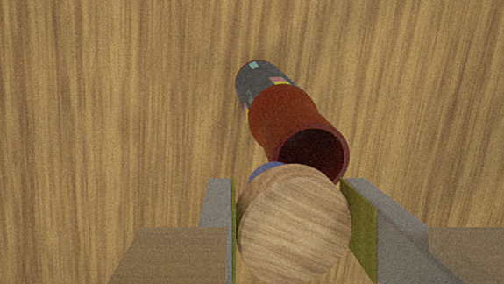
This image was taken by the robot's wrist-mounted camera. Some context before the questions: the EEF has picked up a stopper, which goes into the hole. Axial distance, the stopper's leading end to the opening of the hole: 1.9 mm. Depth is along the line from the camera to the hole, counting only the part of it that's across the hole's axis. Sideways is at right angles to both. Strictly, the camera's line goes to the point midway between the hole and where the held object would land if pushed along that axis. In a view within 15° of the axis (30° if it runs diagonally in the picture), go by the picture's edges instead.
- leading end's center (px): x=272, y=186
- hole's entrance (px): x=311, y=160
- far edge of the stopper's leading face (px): x=283, y=206
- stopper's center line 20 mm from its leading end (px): x=287, y=215
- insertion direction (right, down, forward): [-0.08, -0.22, 0.97]
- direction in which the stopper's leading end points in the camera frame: [-0.15, -0.17, 0.97]
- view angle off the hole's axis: 34 degrees
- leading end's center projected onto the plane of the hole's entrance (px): x=271, y=183
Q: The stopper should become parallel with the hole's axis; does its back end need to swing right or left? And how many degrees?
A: left, 5 degrees
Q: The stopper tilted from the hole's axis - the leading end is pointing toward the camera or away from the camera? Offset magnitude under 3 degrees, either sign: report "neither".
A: neither
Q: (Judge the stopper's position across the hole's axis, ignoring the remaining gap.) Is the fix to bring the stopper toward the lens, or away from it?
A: Toward the lens, 1.6 mm.
